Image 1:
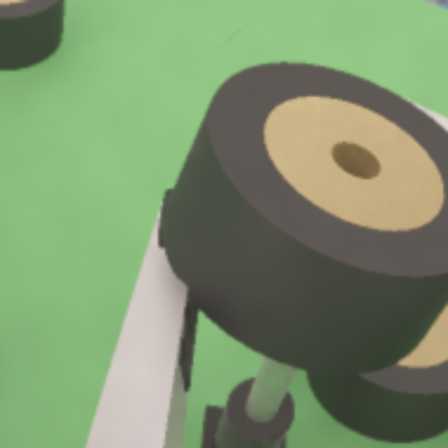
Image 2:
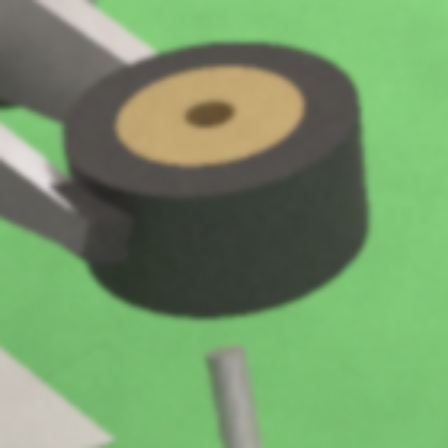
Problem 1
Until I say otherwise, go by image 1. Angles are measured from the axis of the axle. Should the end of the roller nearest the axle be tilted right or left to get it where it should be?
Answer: right
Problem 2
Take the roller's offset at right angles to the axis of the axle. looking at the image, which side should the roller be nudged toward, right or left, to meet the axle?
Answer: right
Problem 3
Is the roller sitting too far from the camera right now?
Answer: Yes
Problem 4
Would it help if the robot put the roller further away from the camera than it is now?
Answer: No
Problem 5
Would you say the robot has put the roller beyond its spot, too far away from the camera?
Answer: Yes
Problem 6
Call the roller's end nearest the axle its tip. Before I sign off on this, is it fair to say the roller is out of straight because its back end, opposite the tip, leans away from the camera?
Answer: Yes
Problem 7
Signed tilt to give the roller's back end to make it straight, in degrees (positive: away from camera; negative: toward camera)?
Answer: -23°
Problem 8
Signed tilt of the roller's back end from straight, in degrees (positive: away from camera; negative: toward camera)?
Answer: +23°
